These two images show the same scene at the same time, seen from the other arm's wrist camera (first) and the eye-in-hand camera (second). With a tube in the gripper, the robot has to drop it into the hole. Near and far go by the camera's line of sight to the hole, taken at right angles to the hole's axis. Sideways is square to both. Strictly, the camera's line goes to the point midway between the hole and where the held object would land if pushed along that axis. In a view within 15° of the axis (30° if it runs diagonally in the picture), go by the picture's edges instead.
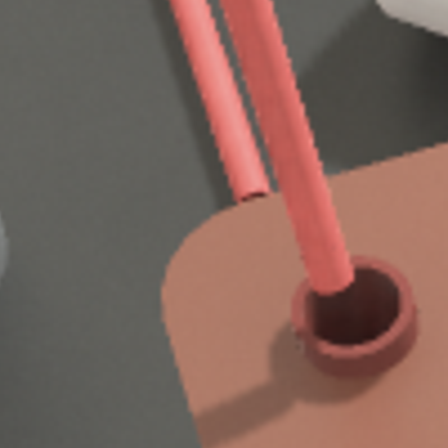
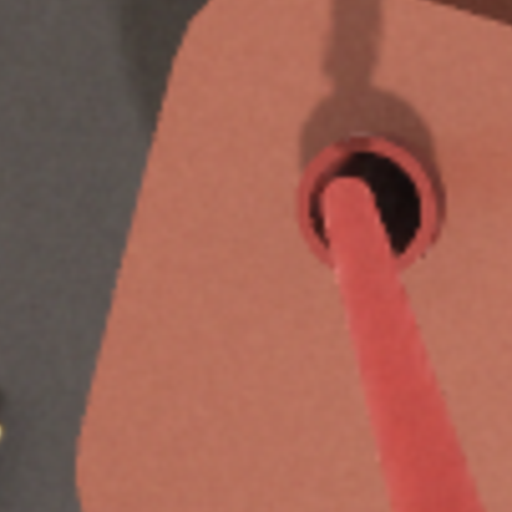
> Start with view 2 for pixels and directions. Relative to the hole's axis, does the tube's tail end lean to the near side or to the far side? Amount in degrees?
14° to the near side

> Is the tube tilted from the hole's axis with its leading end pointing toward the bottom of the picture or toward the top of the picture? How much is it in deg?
14° up

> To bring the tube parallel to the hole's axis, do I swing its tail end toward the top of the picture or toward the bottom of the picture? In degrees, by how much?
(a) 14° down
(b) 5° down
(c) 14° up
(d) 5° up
c
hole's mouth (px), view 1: (352, 305)
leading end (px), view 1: (332, 280)
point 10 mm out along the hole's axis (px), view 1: (336, 248)
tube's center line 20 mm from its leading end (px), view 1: (280, 113)
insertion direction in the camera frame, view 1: [0.00, 0.52, 0.85]
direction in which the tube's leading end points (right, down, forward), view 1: [0.13, 0.76, 0.64]
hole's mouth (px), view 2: (364, 208)
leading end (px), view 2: (347, 202)
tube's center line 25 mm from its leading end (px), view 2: (369, 282)
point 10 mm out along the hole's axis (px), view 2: (333, 226)
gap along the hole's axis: 5.7 mm
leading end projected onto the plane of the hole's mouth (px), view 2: (364, 193)
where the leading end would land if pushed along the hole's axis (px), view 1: (341, 312)

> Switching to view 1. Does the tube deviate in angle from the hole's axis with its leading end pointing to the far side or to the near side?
near side

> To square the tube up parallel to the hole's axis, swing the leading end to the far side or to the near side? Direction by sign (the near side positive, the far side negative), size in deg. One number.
-20
